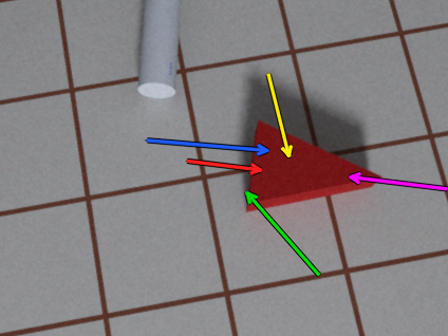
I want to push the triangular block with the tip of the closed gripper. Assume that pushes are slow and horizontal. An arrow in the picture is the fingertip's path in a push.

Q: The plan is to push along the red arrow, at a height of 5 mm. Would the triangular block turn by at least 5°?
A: No.
